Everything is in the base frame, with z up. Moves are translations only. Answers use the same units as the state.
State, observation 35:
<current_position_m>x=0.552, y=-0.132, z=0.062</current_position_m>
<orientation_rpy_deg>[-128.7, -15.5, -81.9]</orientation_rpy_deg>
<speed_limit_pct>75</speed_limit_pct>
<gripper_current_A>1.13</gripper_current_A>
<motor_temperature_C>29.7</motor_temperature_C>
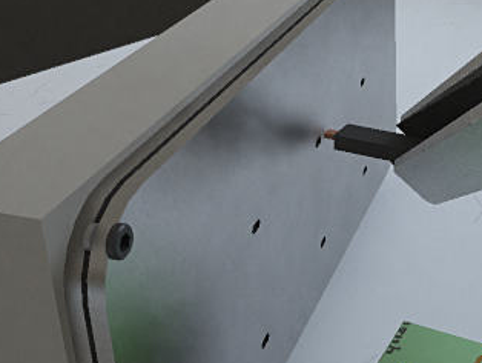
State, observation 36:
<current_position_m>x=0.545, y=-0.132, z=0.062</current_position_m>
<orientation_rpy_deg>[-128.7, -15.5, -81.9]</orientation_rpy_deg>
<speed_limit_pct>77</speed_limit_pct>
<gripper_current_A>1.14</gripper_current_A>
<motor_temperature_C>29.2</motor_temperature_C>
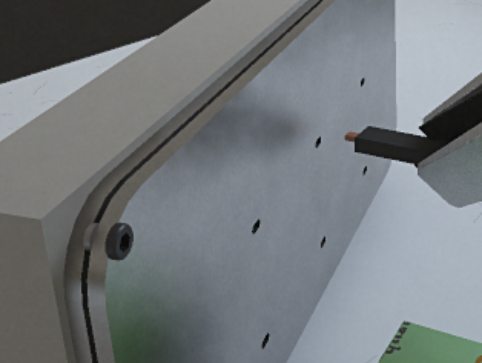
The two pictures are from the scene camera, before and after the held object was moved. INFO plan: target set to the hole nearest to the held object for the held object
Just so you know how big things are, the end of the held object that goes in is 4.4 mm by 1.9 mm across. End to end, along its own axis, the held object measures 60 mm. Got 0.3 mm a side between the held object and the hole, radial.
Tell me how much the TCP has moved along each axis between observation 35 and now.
x=-0.007, y=0.000, z=0.000
